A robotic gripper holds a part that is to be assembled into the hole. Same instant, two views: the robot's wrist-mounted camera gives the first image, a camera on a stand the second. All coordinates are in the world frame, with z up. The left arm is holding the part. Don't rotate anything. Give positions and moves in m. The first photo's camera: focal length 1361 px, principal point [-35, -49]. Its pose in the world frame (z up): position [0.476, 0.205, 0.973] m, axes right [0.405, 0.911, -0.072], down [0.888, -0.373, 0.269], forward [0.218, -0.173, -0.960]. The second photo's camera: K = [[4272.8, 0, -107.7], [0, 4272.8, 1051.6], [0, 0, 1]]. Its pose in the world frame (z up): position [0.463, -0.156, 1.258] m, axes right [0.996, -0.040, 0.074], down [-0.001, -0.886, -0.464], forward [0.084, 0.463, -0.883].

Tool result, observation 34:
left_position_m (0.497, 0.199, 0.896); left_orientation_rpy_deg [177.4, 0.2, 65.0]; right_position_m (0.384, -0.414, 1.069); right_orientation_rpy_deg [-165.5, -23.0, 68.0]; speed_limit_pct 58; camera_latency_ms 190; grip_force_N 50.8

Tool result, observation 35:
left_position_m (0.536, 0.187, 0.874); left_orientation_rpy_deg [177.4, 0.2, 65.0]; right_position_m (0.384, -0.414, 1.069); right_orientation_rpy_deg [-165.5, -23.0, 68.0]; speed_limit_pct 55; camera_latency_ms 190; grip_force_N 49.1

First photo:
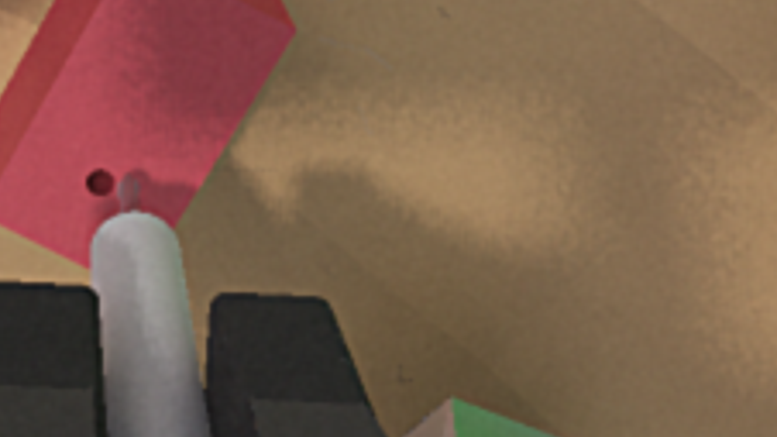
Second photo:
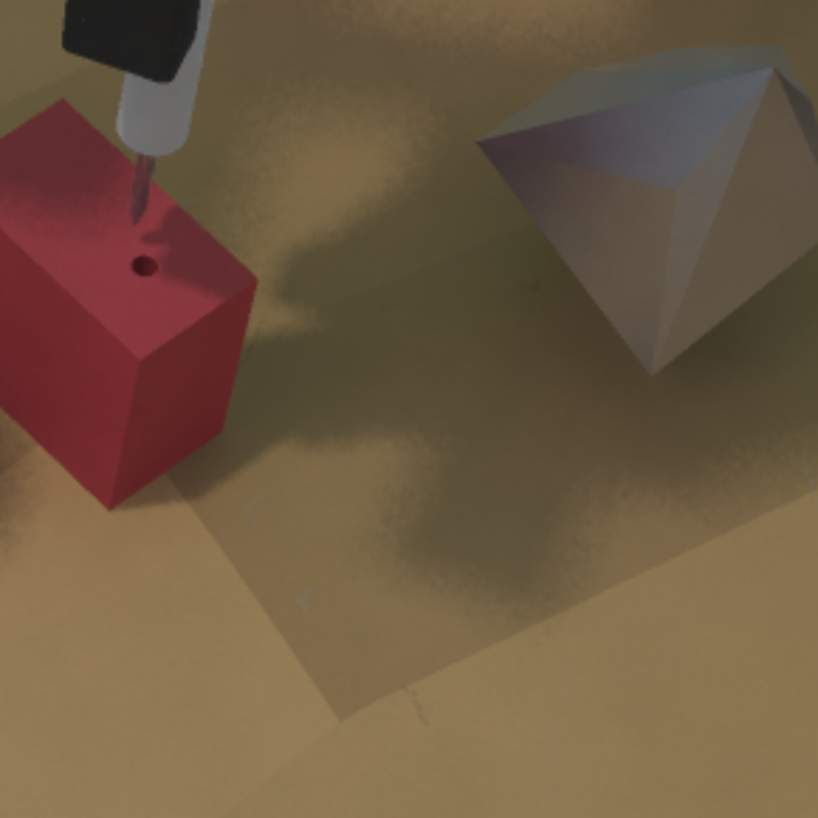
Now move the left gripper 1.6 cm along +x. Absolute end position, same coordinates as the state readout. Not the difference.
(0.552, 0.187, 0.874)
